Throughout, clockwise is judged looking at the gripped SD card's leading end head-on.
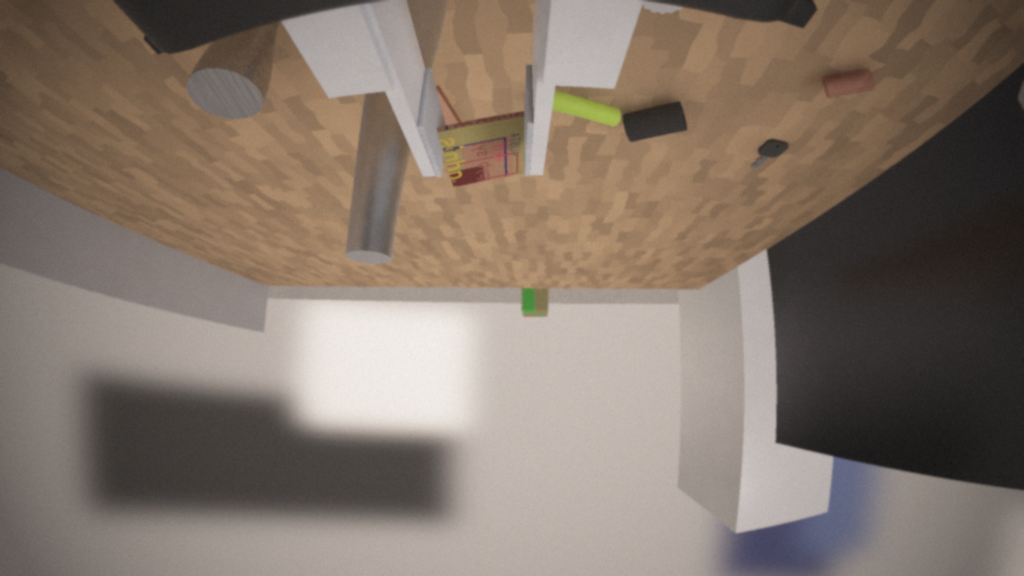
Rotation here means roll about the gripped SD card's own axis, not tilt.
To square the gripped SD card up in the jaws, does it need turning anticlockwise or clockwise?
Anticlockwise

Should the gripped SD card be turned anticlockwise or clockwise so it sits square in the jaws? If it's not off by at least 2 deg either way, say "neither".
Anticlockwise
